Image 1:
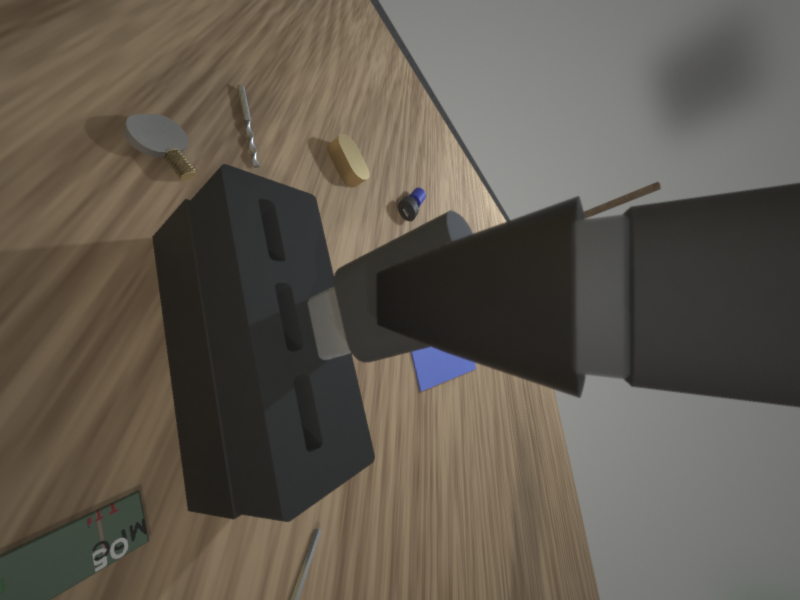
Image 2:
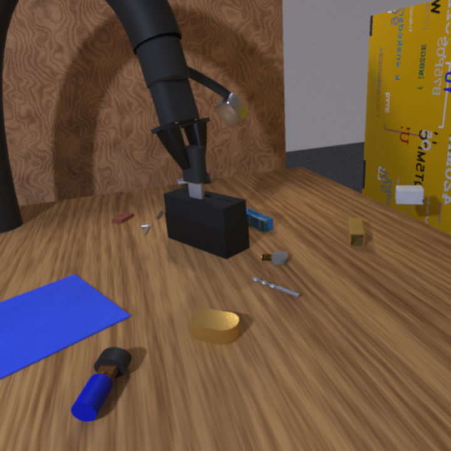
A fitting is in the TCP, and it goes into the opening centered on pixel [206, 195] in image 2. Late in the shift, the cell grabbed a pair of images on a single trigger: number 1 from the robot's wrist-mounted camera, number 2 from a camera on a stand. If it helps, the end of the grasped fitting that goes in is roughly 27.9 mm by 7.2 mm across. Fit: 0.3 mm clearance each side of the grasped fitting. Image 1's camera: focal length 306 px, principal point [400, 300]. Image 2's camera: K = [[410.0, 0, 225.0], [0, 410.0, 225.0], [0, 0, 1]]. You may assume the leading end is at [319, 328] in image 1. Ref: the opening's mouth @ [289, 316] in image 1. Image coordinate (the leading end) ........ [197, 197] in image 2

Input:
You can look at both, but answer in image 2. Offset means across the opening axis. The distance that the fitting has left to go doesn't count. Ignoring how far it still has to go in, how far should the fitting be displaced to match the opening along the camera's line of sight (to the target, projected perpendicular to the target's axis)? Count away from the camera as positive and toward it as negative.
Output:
+4.0 mm
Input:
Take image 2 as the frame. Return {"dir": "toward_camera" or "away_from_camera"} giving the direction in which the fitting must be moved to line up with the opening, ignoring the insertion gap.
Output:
{"dir": "away_from_camera"}
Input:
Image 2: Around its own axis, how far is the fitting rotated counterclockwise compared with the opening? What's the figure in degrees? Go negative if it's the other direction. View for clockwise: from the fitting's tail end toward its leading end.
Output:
0
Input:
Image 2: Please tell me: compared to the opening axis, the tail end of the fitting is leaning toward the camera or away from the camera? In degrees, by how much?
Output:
0°
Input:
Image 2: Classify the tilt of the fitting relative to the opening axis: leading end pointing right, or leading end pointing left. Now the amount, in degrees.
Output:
0°
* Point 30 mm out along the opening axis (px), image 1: [340, 293]
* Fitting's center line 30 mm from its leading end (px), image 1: [369, 309]
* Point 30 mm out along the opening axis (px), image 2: [205, 175]
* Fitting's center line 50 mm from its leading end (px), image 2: [193, 163]
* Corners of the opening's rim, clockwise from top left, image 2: [198, 194], [202, 193], [215, 196], [211, 198]
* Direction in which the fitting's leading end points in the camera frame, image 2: [0.07, 0.93, 0.36]
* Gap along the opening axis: 0.2 mm
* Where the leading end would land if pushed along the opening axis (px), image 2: [197, 197]
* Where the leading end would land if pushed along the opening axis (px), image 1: [319, 328]
